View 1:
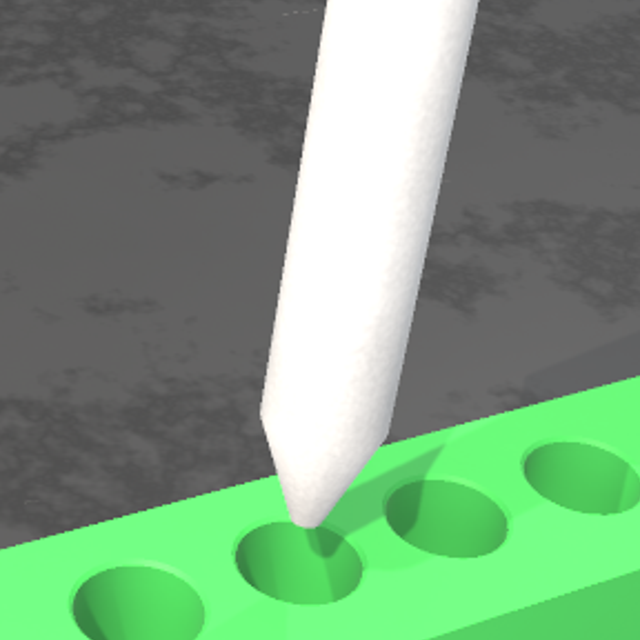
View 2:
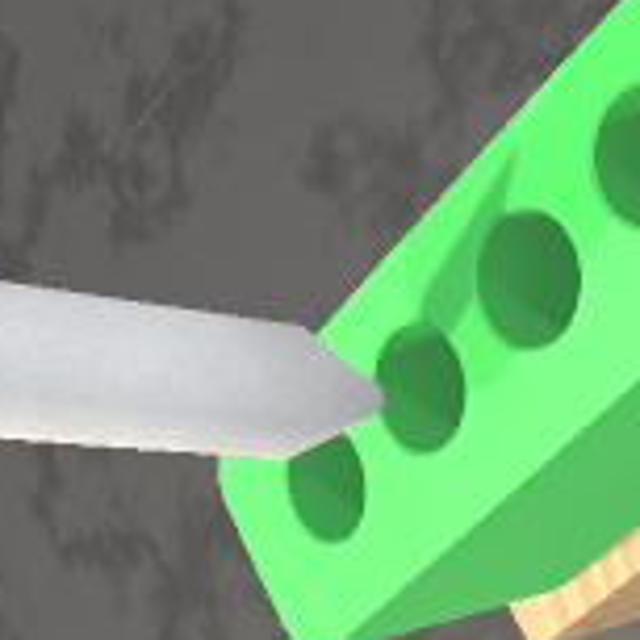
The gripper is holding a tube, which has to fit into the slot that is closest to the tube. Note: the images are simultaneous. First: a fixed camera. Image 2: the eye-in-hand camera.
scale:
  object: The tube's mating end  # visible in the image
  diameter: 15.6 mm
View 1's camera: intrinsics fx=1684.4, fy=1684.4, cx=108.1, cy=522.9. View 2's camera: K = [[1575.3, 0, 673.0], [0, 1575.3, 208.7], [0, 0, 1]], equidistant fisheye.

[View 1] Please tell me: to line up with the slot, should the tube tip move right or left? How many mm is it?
right, 0.1 mm
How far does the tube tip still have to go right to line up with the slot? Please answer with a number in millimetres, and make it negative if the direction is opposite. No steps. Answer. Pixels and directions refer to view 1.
0.1
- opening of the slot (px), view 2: x=415, y=388
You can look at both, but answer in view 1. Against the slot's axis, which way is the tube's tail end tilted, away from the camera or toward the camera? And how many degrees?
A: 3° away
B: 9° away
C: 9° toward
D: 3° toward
B
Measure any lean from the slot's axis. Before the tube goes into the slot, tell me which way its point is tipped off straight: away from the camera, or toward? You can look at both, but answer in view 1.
Toward
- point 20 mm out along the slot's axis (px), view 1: x=322, y=434
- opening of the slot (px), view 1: x=299, y=558
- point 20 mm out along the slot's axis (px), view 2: x=293, y=402
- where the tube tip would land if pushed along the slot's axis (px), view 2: x=414, y=394
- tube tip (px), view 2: x=372, y=399
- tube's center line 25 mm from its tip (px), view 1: x=339, y=338
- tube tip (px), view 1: x=305, y=519
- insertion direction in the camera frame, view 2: [0.59, 0.00, 0.81]
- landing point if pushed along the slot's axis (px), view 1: x=297, y=562
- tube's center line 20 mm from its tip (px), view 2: x=245, y=387
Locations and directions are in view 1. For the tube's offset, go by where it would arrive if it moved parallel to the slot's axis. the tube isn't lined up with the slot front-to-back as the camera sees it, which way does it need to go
back, away from the camera
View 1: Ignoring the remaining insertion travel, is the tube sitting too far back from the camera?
No.
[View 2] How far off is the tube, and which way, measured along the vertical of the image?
0.8 mm toward the bottom
